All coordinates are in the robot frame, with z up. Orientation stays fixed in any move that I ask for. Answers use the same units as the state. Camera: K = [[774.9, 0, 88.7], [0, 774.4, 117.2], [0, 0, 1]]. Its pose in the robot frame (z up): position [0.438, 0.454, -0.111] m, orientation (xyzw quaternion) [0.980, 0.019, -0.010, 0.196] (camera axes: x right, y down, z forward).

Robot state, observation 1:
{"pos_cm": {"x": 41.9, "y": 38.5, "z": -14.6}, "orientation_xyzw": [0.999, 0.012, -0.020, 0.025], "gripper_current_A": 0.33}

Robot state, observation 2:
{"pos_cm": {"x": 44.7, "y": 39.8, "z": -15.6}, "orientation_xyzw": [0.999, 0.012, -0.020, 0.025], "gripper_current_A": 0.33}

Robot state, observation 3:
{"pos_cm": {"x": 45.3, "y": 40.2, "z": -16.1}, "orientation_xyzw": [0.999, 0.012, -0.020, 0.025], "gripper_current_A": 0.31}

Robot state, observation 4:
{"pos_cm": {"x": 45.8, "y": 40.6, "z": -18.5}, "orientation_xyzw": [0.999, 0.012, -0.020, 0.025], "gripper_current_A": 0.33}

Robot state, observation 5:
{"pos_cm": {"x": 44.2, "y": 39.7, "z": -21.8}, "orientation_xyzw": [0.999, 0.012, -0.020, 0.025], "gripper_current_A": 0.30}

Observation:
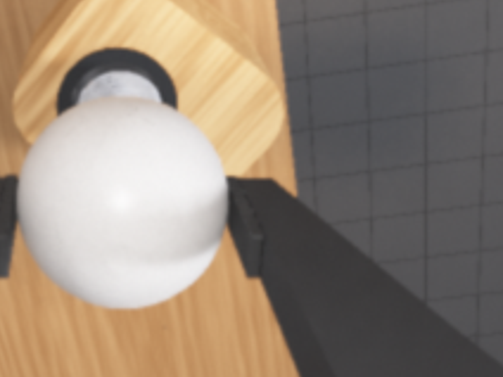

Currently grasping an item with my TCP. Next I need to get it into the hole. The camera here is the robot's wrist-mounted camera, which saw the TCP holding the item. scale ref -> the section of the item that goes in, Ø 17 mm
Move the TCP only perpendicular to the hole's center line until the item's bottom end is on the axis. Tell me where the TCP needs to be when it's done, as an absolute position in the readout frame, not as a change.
{"x": 44.1, "y": 39.7, "z": -21.8}

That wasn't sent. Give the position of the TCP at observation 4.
{"x": 45.8, "y": 40.6, "z": -18.5}

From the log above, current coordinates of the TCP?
{"x": 44.2, "y": 39.7, "z": -21.8}

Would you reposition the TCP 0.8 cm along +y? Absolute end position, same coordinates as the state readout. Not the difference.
{"x": 44.2, "y": 40.5, "z": -21.8}
